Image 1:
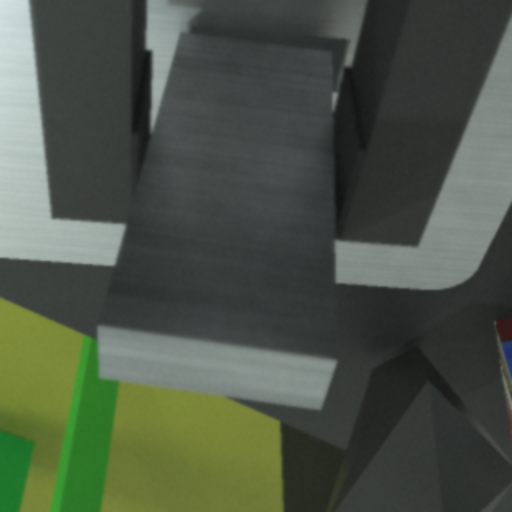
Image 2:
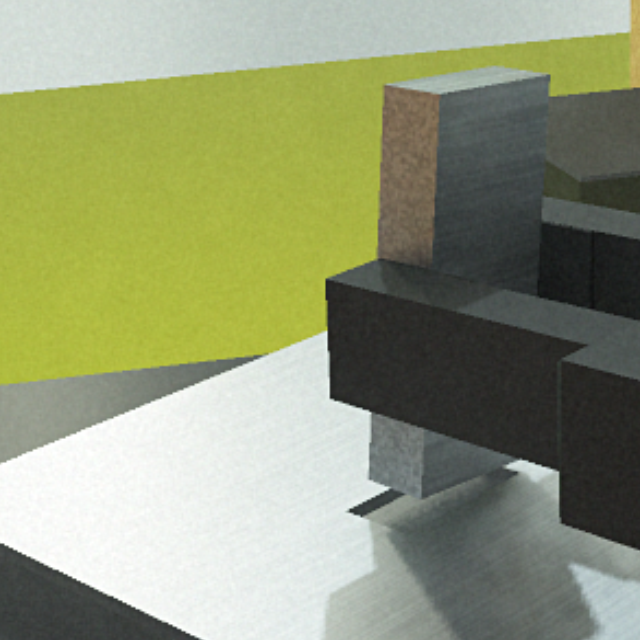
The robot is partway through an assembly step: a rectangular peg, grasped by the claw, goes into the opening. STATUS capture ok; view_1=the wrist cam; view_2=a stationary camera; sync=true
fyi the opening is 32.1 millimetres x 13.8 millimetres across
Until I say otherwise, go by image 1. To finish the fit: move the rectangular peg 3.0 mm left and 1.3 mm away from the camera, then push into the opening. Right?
Not yet. That move goes the wrong way. Tilt the rectangular peg's back end 4 degrees right, pivoting on its tip. Shift the rectangular peg 3.0 mm right and 1.3 mm away from the camera. Then guide it straight in.
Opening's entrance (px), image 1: [267, 60]
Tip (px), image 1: [252, 66]
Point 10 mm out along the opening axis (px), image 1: [268, 90]
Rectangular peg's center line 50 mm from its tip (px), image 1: [228, 252]
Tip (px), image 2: [449, 468]
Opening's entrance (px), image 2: [434, 491]
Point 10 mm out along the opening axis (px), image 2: [433, 439]
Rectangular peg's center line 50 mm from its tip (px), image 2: [462, 195]
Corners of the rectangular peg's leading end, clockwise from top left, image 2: [368, 479], [474, 439], [527, 456], [420, 499]
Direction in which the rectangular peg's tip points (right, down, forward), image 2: [0.00, 0.97, 0.24]
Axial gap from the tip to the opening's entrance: 3.7 mm
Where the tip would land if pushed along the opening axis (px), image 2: [449, 487]
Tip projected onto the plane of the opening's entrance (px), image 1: [252, 55]
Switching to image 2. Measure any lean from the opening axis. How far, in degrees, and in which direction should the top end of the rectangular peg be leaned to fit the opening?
4° to the left
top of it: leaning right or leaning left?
right
